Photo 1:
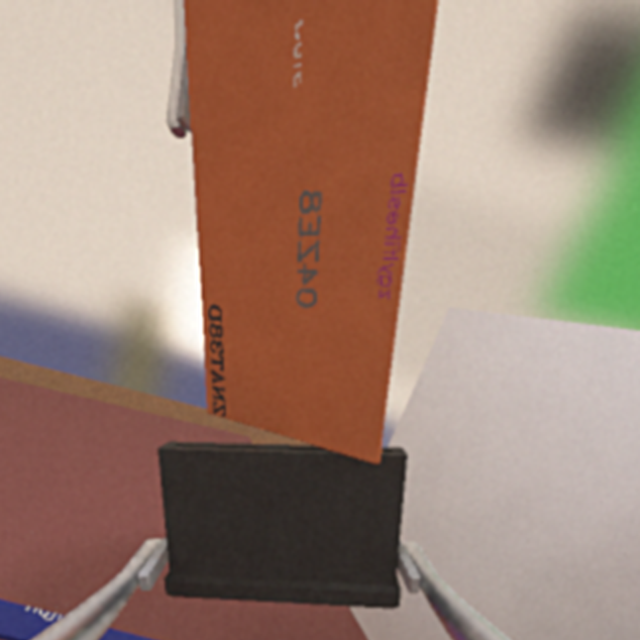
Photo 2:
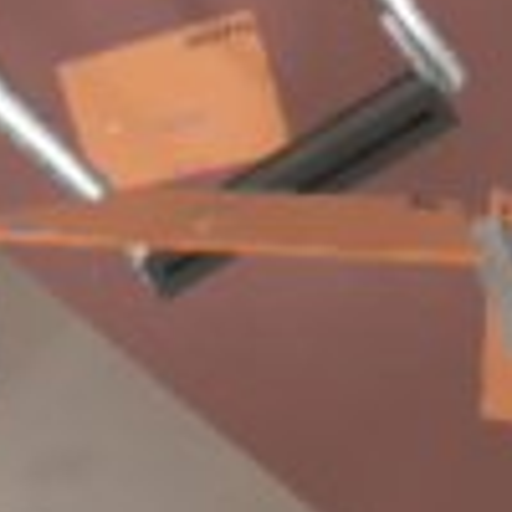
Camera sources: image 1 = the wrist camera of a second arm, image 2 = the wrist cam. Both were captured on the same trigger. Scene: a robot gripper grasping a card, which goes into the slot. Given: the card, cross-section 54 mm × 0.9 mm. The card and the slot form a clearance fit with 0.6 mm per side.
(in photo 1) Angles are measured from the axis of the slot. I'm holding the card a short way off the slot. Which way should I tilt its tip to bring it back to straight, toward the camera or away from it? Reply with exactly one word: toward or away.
toward

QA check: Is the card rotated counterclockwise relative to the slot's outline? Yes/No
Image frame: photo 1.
No

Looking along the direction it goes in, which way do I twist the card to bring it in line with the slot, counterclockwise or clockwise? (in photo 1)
Twist it 32.8° counterclockwise.
